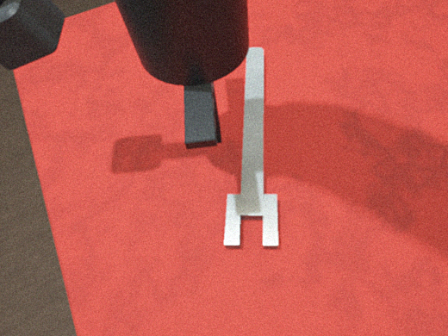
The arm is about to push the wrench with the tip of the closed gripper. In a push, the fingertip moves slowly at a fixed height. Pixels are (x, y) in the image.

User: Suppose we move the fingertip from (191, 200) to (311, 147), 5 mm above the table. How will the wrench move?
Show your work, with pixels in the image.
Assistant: In the image, it goes mostly right.
The center of mass is at (253, 140).
The push's line passes below the center of mass.
Pushing right, below the center of mass, turns it counterclockwise.
Answer: It slides, and turns counterclockwise by about 35° (seen from above).
